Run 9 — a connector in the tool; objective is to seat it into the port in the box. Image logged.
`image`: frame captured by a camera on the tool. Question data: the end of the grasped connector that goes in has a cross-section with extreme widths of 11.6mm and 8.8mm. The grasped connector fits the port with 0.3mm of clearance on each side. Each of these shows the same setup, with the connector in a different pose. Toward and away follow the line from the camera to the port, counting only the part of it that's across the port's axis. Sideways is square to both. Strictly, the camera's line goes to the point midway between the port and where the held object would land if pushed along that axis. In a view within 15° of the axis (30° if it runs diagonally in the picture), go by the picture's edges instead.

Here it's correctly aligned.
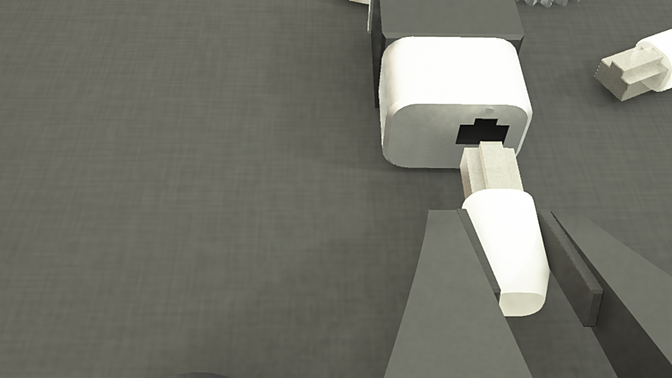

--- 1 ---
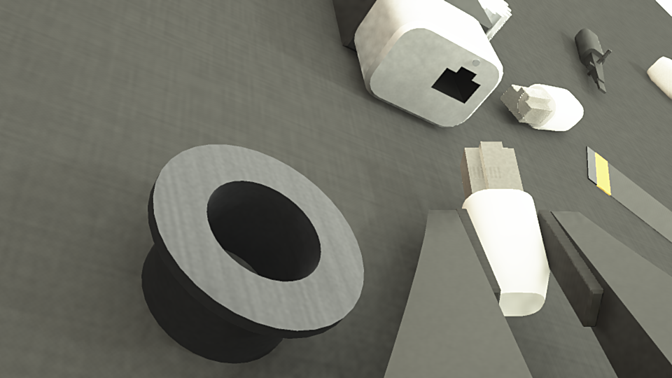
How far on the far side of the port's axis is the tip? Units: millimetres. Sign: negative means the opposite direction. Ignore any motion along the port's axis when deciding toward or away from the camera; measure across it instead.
0
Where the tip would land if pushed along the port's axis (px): (455, 85)

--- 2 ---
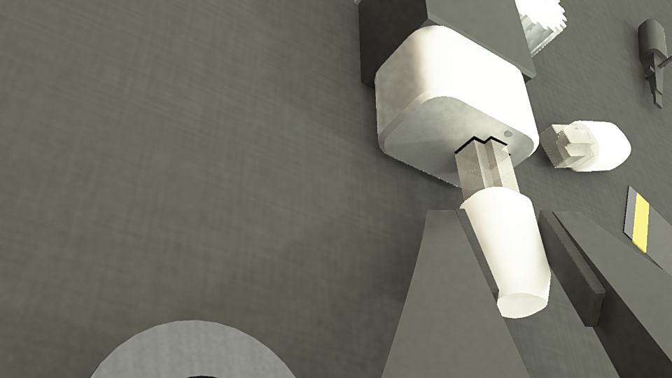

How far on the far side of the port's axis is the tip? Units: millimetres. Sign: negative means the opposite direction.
0
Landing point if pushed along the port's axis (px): (482, 153)

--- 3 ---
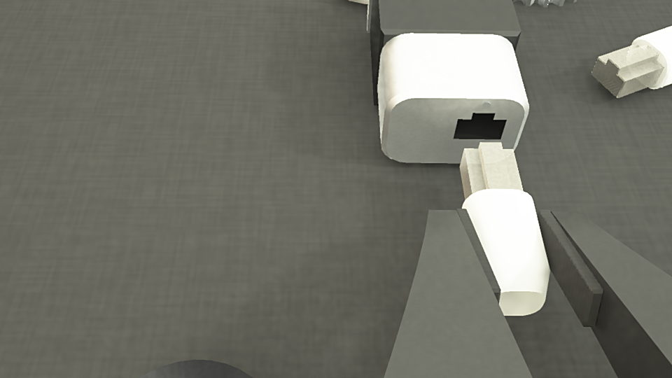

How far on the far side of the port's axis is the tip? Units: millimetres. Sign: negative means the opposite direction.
0
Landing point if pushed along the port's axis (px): (480, 129)
